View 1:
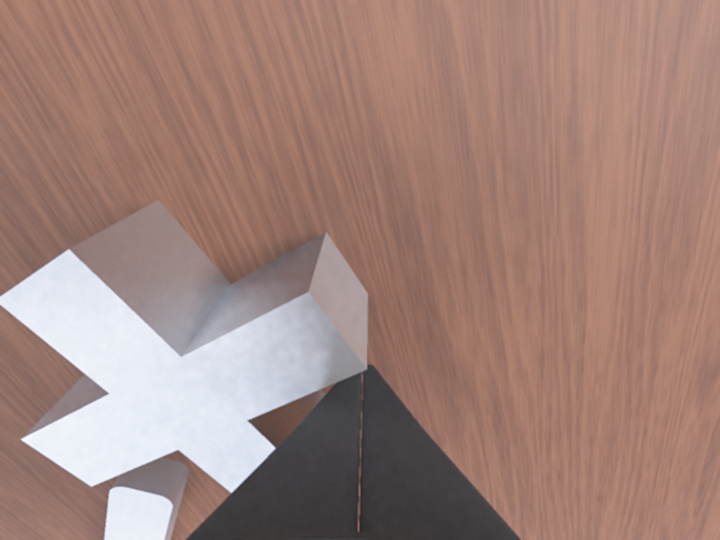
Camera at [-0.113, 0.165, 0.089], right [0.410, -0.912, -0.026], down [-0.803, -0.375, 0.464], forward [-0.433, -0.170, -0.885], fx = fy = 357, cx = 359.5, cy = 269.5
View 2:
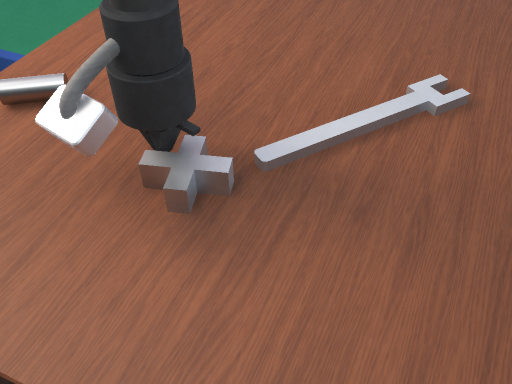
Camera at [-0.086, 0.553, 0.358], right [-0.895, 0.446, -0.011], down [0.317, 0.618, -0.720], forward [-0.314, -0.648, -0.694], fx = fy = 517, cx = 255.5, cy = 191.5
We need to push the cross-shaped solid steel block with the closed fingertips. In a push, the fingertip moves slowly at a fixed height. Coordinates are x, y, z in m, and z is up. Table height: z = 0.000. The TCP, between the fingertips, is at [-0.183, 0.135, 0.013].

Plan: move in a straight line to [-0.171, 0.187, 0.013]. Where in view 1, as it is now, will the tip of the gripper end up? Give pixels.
[190, 283]

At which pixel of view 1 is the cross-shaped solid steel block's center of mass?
[206, 361]

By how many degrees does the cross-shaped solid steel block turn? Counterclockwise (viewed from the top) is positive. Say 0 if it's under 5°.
42
